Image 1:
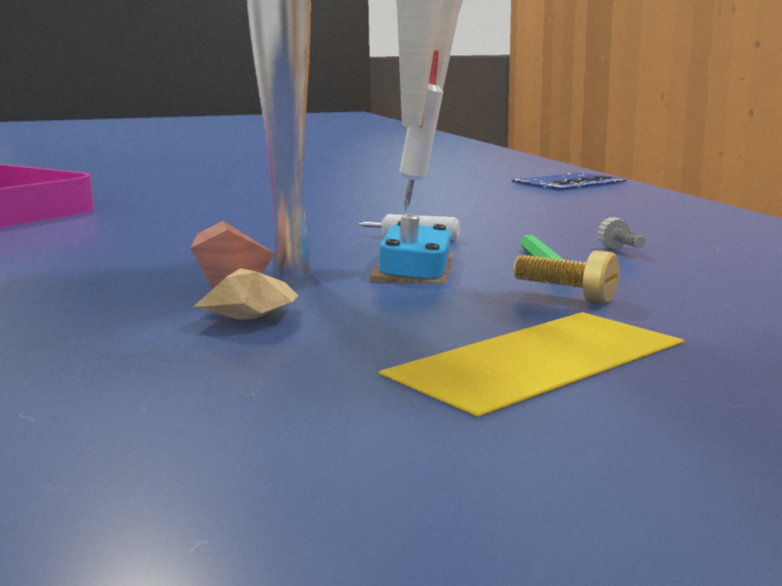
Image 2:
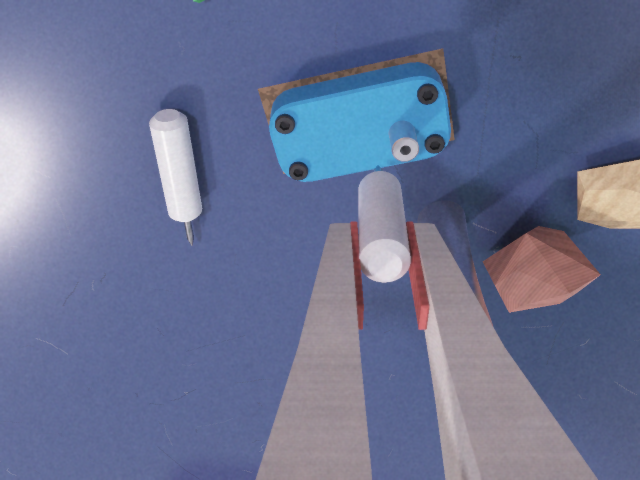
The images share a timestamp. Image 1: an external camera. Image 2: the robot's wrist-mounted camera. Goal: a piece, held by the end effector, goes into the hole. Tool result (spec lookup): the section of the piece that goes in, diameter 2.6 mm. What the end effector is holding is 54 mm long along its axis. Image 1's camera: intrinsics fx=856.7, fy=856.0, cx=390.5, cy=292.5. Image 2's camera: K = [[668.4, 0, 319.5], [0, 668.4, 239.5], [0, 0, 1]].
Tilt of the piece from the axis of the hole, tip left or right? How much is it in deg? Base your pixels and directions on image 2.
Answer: 1 degree right
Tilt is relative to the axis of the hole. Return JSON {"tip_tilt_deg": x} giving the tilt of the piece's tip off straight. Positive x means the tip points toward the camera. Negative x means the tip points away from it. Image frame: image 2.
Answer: {"tip_tilt_deg": -6}
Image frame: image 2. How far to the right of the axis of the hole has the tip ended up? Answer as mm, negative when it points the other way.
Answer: -8.5
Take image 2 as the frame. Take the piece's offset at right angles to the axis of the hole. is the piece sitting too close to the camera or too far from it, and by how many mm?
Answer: too far from the camera, 3.1 mm
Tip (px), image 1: [405, 211]
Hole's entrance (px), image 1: [410, 215]
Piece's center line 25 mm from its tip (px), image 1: [416, 153]
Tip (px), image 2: [377, 165]
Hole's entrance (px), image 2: [405, 150]
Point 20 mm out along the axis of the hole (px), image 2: [413, 187]
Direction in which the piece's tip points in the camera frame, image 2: [0.04, -0.51, 0.86]
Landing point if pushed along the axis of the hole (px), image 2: [377, 165]
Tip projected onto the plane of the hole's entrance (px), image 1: [405, 211]
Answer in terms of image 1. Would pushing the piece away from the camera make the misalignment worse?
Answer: Yes
